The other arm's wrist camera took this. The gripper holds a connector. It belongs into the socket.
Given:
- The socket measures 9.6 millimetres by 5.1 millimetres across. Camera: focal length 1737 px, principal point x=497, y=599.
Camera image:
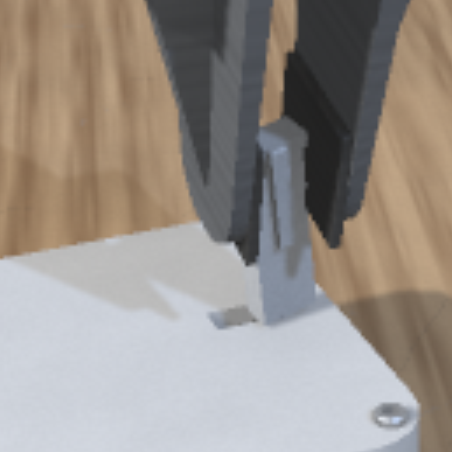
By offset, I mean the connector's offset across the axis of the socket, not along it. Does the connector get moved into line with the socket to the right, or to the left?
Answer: left
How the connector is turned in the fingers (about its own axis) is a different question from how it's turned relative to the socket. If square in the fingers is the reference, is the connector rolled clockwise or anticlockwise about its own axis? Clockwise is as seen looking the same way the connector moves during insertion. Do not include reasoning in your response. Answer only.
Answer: Anticlockwise
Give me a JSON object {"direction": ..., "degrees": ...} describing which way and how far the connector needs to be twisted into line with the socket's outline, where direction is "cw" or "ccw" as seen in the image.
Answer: {"direction": "cw", "degrees": 10.9}
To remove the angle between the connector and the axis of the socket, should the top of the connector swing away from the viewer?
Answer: Yes
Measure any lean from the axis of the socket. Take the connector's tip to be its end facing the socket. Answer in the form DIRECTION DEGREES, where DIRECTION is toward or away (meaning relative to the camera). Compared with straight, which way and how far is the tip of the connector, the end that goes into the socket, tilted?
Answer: away 9.1
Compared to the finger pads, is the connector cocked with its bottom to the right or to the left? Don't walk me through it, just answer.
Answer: Right
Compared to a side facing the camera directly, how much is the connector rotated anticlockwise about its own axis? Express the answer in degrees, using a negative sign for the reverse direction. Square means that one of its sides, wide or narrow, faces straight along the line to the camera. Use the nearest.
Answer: +29.8
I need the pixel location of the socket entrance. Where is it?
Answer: x=242, y=315
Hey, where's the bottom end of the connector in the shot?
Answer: x=282, y=307
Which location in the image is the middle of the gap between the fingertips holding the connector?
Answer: x=267, y=213
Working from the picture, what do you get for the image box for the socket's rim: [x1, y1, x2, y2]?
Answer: [205, 300, 279, 330]
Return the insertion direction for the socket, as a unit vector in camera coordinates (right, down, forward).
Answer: [-0.05, 0.77, 0.63]
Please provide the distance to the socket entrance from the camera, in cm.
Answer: 26.2 cm
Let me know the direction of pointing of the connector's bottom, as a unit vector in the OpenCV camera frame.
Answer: [-0.01, 0.66, 0.75]
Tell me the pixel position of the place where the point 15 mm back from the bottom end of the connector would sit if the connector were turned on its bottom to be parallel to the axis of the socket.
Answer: x=279, y=214
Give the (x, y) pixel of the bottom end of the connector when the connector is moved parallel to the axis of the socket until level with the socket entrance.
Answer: x=282, y=315
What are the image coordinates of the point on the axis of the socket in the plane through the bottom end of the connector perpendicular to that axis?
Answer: x=242, y=307
